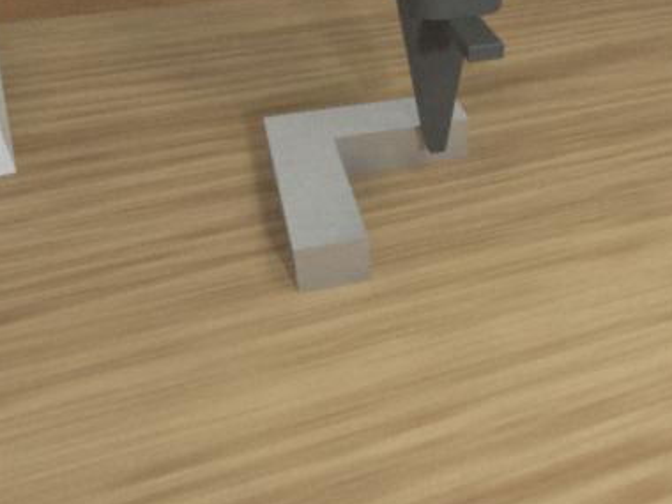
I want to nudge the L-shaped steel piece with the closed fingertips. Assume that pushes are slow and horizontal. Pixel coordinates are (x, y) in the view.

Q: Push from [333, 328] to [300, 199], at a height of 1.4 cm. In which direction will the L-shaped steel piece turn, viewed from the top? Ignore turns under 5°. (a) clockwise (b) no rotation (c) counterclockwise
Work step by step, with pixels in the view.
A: In the view, it goes mostly up.
The center of mass is at [347, 167]. Projected to the push's height, it's at [346, 162].
The push's line passes left of the center of mass.
Pushing up, left of the center of mass, turns it clockwise.
Answer: a
